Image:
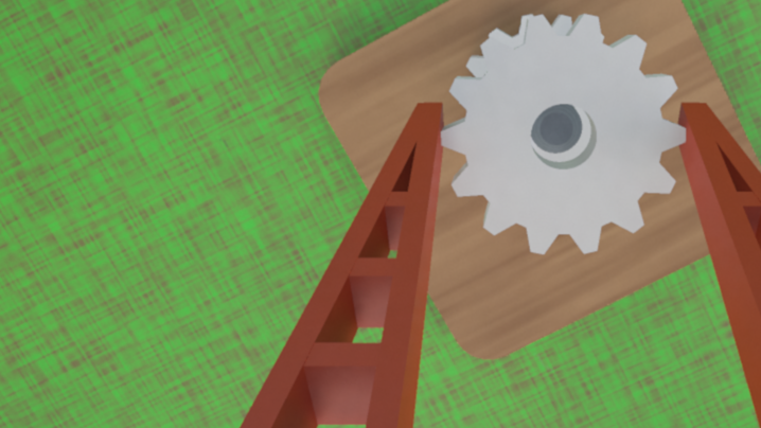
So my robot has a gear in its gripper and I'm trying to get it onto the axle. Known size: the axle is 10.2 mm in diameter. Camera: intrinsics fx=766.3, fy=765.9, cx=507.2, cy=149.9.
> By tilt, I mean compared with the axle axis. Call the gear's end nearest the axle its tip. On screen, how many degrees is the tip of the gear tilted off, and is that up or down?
2°, down
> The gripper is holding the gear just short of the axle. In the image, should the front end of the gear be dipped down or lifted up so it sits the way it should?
up
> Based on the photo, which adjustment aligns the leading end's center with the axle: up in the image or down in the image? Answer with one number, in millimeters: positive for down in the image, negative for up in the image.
0.3
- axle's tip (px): x=556, y=129
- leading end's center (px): x=559, y=131
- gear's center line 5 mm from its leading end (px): x=562, y=134
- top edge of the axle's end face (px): x=556, y=112
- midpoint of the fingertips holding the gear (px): x=561, y=119
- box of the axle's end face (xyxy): [540, 112, 572, 145]
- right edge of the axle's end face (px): x=572, y=129
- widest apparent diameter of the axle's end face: 33 px
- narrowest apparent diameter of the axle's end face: 32 px
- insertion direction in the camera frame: [0.00, -0.18, 0.98]
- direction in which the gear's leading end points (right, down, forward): [-0.02, -0.14, 0.99]
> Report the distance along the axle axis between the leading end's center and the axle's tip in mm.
Hard to tell when looking along the axis: about 1 to 16 mm. A side view would help.
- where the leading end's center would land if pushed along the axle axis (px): x=558, y=127
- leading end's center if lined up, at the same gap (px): x=558, y=132
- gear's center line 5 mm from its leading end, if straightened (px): x=561, y=135
